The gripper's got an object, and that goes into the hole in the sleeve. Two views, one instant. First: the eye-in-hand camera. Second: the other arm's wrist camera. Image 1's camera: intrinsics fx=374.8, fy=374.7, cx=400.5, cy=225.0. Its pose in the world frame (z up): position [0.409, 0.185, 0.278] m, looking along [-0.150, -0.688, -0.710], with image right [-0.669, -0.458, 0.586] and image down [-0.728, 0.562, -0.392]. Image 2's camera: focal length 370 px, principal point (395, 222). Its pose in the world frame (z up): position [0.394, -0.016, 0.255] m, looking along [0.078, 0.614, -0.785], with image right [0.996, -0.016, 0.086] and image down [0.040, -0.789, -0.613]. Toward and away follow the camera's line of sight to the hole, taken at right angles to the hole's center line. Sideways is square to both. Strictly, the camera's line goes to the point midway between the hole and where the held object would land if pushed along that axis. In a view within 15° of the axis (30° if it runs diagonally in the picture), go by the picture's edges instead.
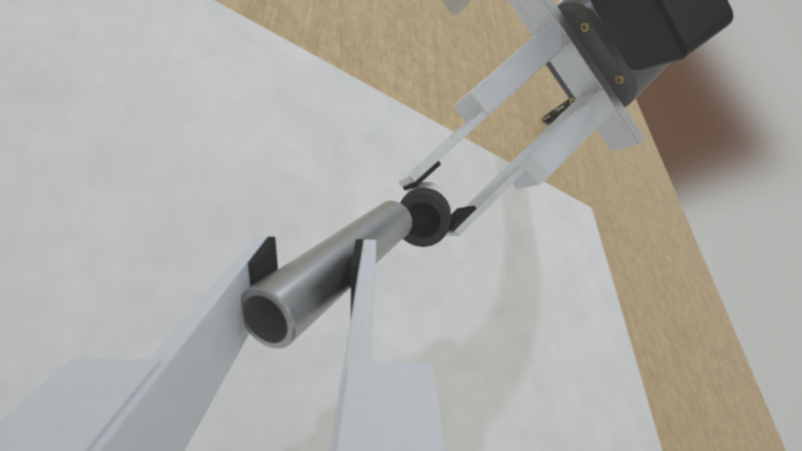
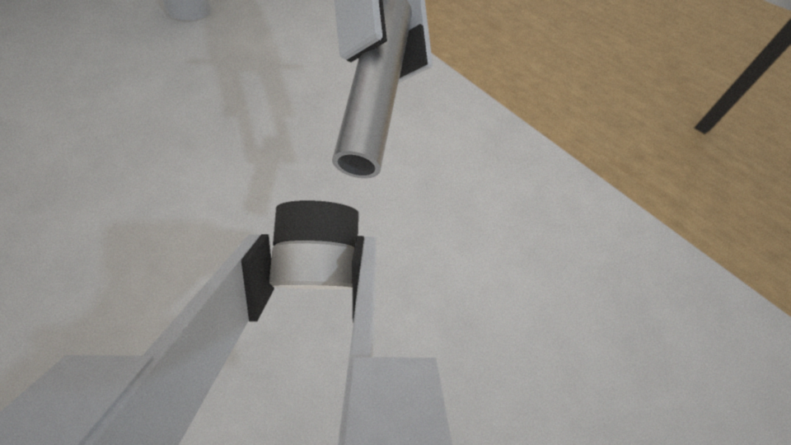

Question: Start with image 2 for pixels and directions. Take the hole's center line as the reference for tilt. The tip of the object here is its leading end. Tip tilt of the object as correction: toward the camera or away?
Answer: As correction, the tip should be tilted 9° away from the camera.

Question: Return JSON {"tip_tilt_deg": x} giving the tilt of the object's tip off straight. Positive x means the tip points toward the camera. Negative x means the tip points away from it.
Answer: {"tip_tilt_deg": 9}

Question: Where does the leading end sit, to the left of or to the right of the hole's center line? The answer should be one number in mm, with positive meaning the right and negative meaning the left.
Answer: 11.8

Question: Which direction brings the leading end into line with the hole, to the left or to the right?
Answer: Left

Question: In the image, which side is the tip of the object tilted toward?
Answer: Left

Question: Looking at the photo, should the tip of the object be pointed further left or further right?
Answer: It should be pointed further right.

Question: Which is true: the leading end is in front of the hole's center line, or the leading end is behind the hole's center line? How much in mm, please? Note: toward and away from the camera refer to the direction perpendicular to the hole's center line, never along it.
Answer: 2.3 mm behind

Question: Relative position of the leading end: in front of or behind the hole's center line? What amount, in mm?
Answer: 2.3 mm behind
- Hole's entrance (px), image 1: (421, 221)
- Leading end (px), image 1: (393, 220)
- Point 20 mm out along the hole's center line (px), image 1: (416, 237)
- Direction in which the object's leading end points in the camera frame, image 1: [0.38, -0.32, 0.87]
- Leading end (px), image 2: (356, 165)
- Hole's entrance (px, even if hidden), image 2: (318, 211)
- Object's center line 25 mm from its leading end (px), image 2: (369, 108)
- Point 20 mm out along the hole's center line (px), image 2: (321, 153)
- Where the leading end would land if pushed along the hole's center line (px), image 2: (354, 215)
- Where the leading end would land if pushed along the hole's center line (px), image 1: (399, 207)
